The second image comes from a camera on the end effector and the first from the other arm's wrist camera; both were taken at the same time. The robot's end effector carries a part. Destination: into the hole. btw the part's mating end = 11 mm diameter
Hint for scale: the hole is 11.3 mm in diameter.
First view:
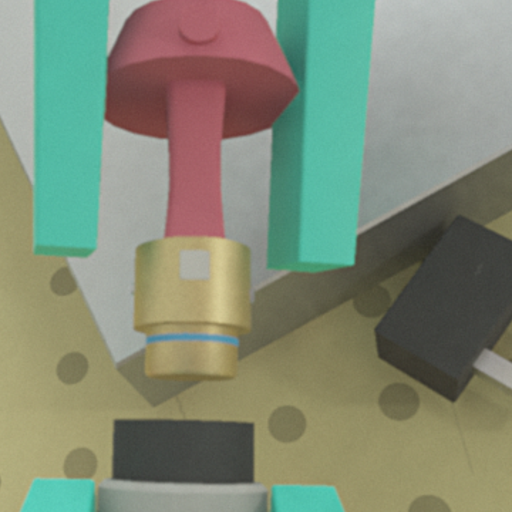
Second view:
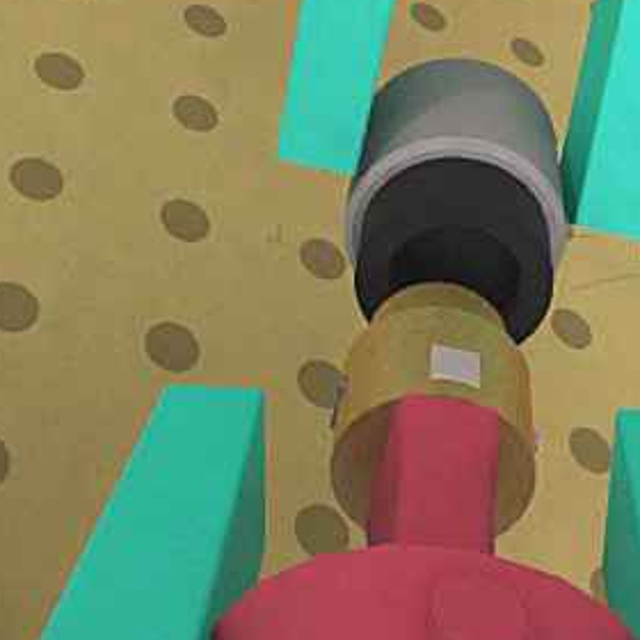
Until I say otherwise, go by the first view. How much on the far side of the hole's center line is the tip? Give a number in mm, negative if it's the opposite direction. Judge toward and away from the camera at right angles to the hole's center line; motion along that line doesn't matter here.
1.7
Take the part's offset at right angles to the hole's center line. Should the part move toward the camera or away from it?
toward
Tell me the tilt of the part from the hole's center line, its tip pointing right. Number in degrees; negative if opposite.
0
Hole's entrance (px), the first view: (183, 421)
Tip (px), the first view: (191, 377)
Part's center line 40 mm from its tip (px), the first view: (195, 65)
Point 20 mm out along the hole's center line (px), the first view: (186, 253)
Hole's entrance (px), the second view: (453, 284)
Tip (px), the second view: (437, 337)
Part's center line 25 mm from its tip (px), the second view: (428, 584)
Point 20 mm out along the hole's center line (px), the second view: (450, 450)
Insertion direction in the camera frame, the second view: [0.05, -0.43, 0.90]
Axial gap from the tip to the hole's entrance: 5.2 mm
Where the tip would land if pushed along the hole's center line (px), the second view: (438, 298)
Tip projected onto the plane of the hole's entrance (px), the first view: (190, 422)
